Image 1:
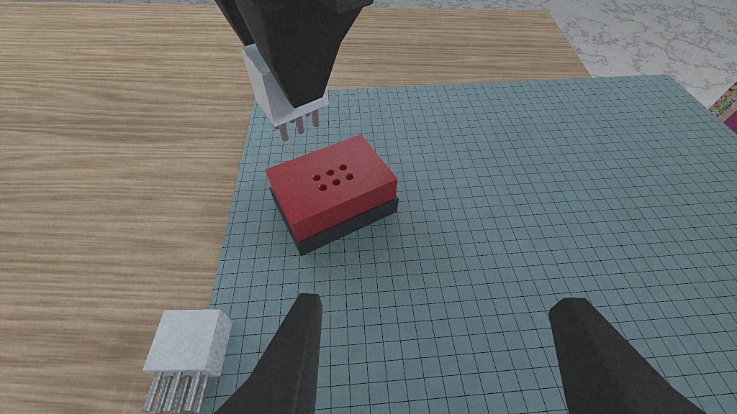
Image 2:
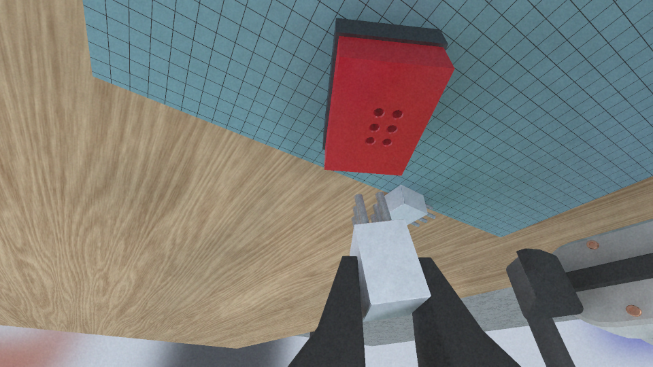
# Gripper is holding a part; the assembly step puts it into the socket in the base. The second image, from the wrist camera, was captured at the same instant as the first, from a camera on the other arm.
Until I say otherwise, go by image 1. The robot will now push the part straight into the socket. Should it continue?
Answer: Not yet. Swing the part's rear end 2 degrees to the left and 8 degrees further from the camera, pivoting on its tip. Roll it 6 degrees clockwise, as seen from its rear end. Shift the part 13.3 mm to the right and 3.9 mm nearer to the camera. Then slide it straight in.
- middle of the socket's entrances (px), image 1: [333, 177]
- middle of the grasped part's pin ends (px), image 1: [296, 125]
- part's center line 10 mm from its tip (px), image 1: [293, 109]
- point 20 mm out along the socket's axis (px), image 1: [329, 150]
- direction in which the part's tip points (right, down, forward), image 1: [-0.07, 0.49, 0.87]
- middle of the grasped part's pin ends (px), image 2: [366, 206]
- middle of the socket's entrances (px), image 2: [383, 128]
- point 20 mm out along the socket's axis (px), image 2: [388, 161]
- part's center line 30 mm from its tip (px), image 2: [385, 283]
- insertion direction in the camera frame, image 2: [0.02, -0.79, 0.62]
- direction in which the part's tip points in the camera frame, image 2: [-0.12, -0.79, 0.60]
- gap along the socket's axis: 34.3 mm
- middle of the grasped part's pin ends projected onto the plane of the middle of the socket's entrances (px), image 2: [361, 146]
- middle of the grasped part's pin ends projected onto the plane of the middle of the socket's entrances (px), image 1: [307, 175]
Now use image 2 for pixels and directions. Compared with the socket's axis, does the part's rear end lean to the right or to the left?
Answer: right
